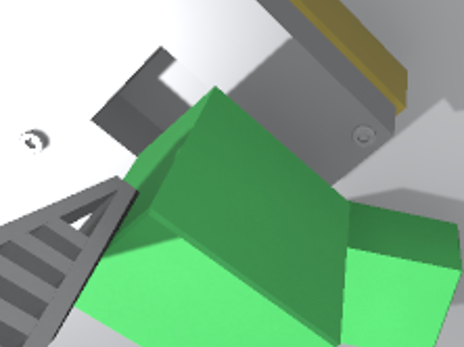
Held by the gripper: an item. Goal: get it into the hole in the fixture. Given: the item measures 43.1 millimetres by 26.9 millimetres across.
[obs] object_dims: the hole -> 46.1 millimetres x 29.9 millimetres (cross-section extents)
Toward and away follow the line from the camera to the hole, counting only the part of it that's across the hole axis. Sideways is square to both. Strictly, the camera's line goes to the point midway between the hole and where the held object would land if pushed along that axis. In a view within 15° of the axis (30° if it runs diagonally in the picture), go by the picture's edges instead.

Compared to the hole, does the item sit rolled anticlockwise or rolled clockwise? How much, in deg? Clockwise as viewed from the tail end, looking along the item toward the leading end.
clockwise, 1.8°
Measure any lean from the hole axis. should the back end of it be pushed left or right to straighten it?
left
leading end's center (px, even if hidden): (248, 177)
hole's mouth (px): (197, 144)
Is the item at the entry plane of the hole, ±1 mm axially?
no
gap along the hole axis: 13.7 mm
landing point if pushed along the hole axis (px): (261, 150)
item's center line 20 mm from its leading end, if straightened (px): (225, 226)
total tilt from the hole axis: 4.6°
